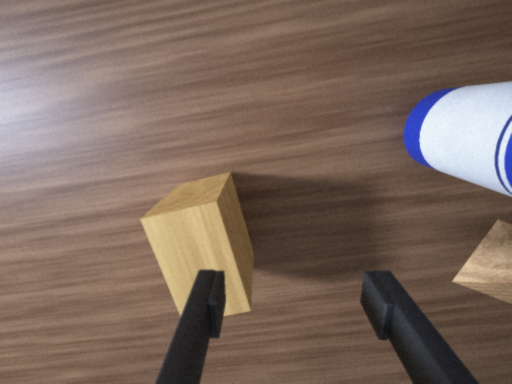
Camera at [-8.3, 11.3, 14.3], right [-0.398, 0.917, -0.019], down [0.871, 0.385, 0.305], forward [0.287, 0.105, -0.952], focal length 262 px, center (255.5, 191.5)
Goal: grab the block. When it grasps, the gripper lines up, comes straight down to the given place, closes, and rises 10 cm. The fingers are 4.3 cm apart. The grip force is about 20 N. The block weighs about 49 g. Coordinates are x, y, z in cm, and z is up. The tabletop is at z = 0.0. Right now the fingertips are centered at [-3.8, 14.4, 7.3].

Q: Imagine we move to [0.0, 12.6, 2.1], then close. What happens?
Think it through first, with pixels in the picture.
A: Open fingertips: [180, 266] and [260, 266]
Their height above the table: 2.1 cm
Way in: clear.
The fingers overlap it by 2.7 cm from their tips.
Width at the pads: 3.4 cm
Once gripped, the pads press on it about 5° from head-on.
Weight: about 49 g
Center of mass: [209, 240], 2.0 cm horizontally from the middle of where it's gripped
The pads can hold that.
Answer: It's held firmly, and lifts cleanly.

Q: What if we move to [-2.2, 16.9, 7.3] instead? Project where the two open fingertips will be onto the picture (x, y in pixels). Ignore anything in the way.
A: [275, 346] and [400, 347]
